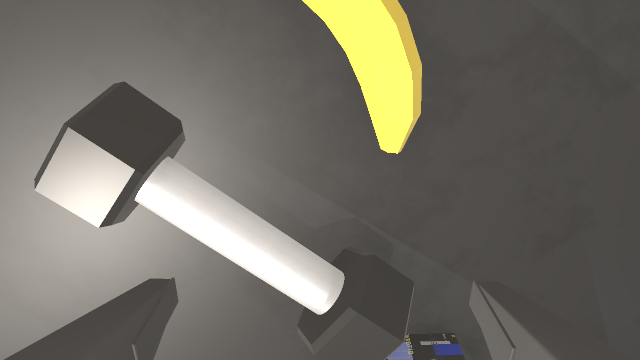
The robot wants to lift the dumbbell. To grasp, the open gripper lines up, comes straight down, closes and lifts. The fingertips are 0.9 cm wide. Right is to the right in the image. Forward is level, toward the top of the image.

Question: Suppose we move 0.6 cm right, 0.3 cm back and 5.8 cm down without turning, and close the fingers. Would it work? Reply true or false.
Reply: false
